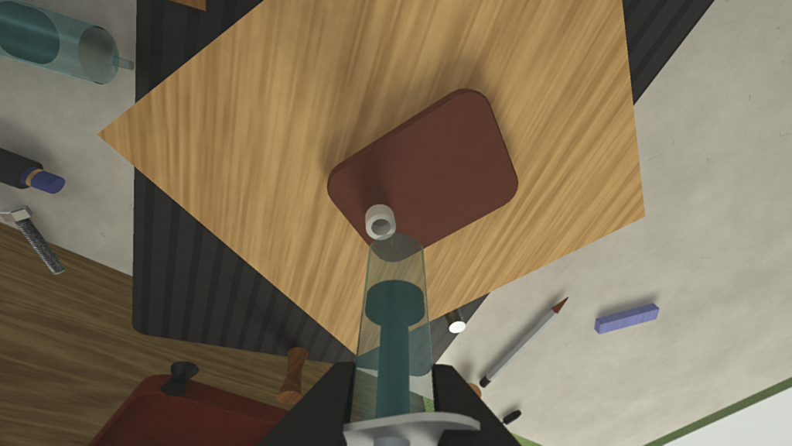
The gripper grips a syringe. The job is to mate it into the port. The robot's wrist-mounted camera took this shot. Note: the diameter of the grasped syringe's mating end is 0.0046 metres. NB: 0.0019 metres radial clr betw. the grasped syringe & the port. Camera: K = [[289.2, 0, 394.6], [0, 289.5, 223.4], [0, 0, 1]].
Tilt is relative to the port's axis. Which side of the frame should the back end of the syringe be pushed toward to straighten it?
Right

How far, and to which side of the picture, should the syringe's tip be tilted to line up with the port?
9° to the left

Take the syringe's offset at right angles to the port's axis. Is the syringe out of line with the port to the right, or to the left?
right

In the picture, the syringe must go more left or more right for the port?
More left

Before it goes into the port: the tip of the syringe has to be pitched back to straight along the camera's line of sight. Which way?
Away from the lens

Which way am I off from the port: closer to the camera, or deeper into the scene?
Deeper into the scene.

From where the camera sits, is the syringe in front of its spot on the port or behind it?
behind
